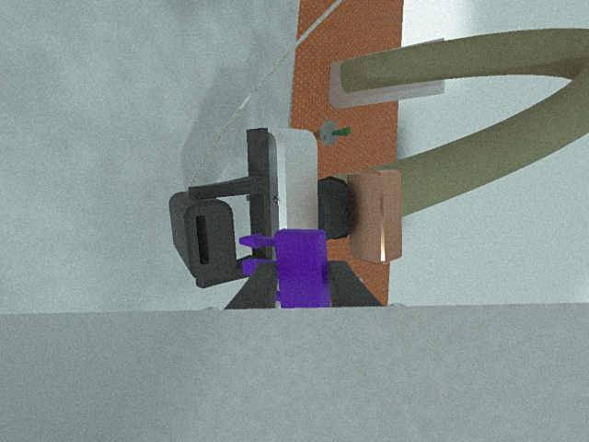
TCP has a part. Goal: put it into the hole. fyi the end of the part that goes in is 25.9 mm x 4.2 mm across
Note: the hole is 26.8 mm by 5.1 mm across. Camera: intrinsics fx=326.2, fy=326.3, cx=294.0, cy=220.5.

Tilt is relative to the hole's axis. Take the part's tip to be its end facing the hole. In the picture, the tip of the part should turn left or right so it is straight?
right

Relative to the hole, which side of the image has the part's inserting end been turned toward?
Left

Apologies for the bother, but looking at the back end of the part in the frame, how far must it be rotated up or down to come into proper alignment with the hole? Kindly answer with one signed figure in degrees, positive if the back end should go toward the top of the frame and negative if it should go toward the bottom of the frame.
-4°

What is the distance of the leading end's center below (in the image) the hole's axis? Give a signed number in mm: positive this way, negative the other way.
-1.4

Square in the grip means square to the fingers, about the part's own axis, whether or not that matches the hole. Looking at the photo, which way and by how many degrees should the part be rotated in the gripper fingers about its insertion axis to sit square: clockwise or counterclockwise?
clockwise, 6°

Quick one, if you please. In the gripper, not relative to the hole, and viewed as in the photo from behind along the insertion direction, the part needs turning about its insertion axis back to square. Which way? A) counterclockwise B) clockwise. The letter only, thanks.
B
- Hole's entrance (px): (202, 240)
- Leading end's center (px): (245, 266)
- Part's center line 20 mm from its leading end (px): (289, 270)
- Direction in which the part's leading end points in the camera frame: [-0.87, -0.01, 0.49]
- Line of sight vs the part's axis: 52°
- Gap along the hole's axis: 55.7 mm
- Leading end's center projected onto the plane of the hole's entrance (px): (211, 236)
